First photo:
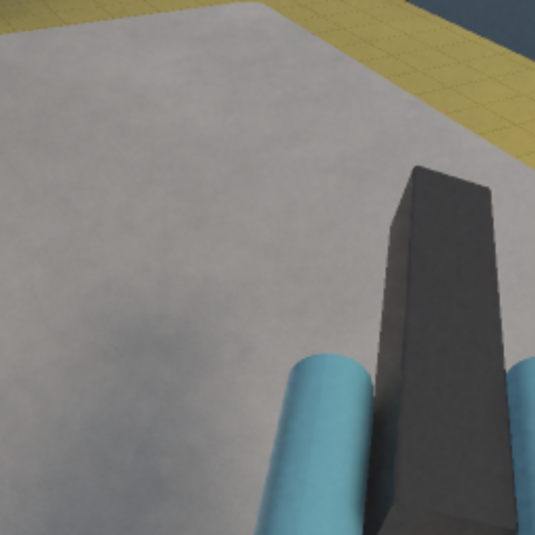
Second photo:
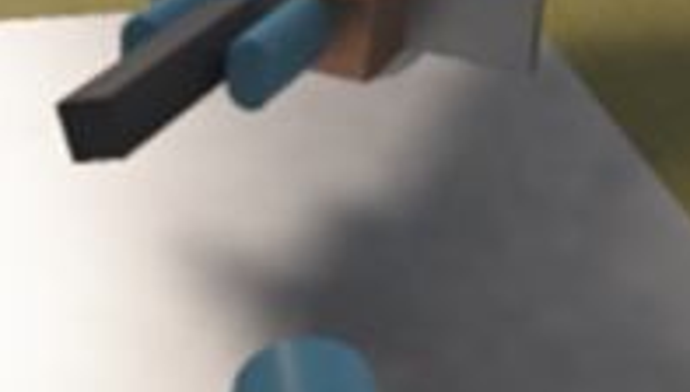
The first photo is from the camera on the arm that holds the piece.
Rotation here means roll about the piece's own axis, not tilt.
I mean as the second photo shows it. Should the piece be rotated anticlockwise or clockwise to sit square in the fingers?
clockwise
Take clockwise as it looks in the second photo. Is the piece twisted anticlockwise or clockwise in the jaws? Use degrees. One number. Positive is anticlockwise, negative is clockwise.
+19
